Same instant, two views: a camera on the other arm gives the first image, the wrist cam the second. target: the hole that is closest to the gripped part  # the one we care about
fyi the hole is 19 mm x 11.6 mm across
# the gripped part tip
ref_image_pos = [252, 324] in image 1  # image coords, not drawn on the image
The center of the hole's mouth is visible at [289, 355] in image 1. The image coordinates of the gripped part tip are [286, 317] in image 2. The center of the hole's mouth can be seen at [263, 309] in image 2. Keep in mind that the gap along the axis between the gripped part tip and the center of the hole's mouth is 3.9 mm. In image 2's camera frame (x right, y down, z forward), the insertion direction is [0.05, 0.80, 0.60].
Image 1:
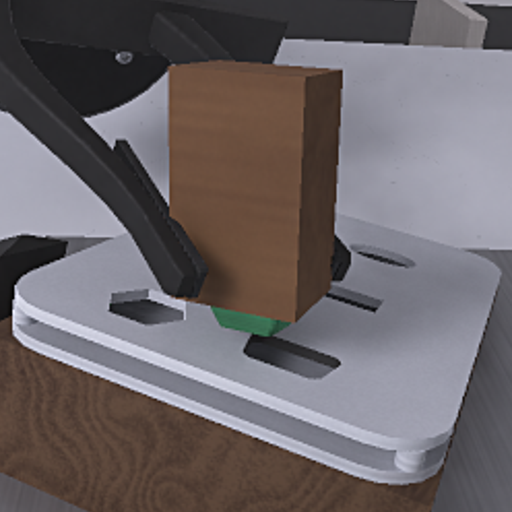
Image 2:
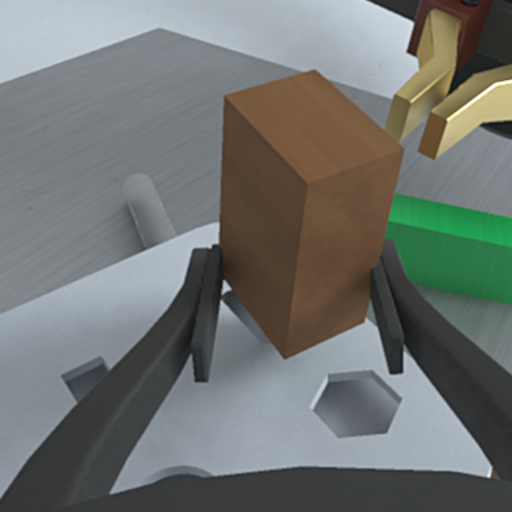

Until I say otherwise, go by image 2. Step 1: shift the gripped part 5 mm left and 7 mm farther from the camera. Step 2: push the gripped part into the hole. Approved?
Not yet. Swing the gripped part's tail end 6.7° left and 6.0° farther from the camera, pivoting on its tip. Turn it 2.2° counterclockwise, as seen from its tail end. Then make that move, and slide it straight in.
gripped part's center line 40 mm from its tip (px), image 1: [257, 119]
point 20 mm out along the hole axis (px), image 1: [309, 259]
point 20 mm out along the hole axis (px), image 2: [257, 235]
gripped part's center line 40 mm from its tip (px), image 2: [306, 164]
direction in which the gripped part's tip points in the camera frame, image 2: [-0.07, 0.73, 0.68]
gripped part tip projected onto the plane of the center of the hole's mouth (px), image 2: [287, 331]
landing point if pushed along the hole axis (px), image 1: [248, 342]
